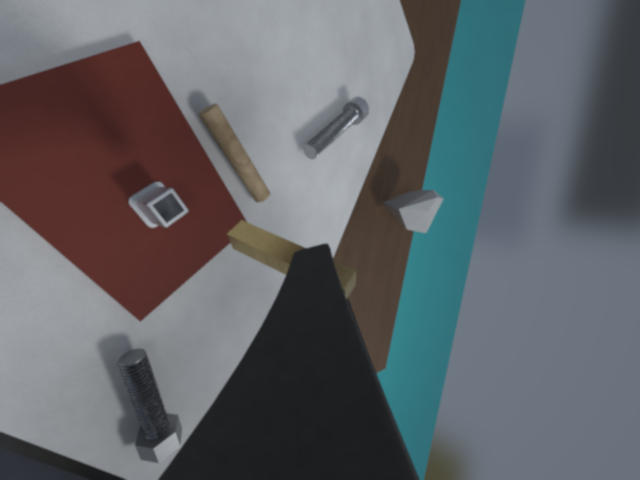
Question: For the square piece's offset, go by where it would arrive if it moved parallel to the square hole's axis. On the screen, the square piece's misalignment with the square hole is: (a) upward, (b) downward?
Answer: (b) downward

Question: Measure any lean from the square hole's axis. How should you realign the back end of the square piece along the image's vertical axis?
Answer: Tilt it up

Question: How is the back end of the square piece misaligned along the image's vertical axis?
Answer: Tilted down

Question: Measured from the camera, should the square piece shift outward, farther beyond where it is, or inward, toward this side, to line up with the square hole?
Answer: Inward

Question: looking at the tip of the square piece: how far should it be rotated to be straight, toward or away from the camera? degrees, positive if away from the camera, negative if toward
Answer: +16°

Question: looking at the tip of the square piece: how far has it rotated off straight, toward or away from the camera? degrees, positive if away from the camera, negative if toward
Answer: -16°
